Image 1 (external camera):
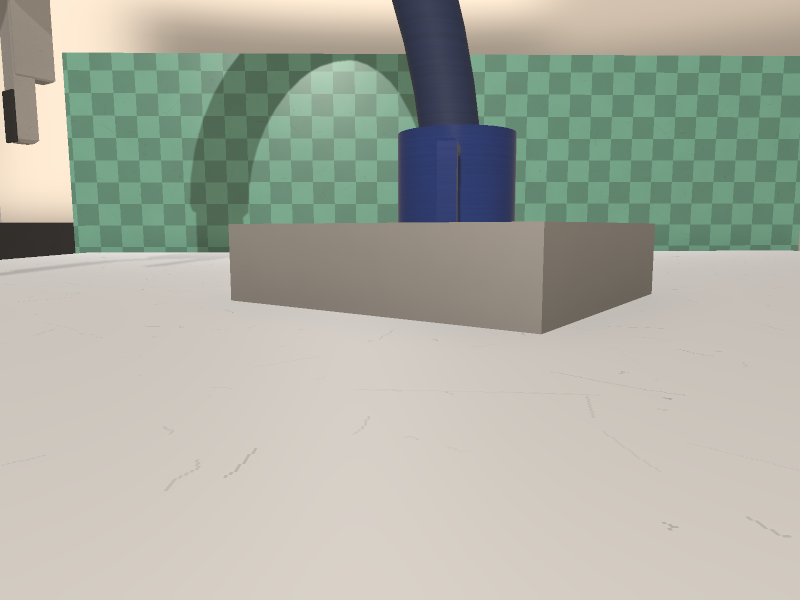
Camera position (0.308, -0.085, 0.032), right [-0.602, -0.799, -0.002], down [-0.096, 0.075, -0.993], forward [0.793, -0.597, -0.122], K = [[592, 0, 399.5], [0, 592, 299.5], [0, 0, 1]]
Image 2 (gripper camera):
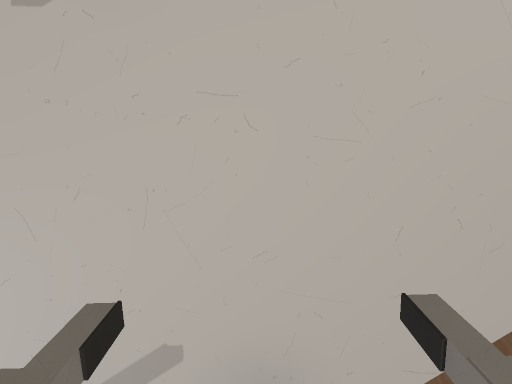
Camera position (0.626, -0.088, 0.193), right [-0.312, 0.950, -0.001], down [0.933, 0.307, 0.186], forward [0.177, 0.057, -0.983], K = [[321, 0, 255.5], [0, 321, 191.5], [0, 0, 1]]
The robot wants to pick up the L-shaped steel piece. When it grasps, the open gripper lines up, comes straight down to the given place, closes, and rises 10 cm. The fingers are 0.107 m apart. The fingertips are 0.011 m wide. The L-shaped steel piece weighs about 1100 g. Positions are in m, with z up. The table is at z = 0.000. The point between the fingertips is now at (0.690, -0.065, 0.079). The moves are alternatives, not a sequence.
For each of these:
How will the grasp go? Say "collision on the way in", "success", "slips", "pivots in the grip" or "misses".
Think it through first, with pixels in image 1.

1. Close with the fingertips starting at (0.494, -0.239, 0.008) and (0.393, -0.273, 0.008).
Open fingertips: (426, 286) and (721, 305)
Their height above the table: 0.008 m
Way in: clear.
The fingers overlap it by 0.026 m from their tips.
Width at the pads: 0.016 m
Once gripped, the pads press on it head-on.
Weight: about 1100 g
Center of mass: (475, 266), 0.036 m horizontally from the middle of where it's gripped
The pads can hold that.
Answer: success

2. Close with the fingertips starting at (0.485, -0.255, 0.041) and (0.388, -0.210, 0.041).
Open fingertips: (473, 205) and (624, 187)
Their height above the table: 0.041 m
Way in: clear.
Between the pads: nothing. They close 0.007 m short of it.
Answer: misses

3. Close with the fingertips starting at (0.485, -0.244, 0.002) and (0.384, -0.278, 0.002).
Open fingertips: (450, 301) and (759, 325)
Their height above the table: 0.002 m
Way in: clear.
The fingers overlap it by 0.031 m from their tips.
Width at the pads: 0.016 m
Once gripped, the pads press on it head-on.
Weight: about 1100 g
Center of mass: (475, 266), 0.035 m horizontally from the middle of where it's gripped
The pads can hold that.
Answer: success
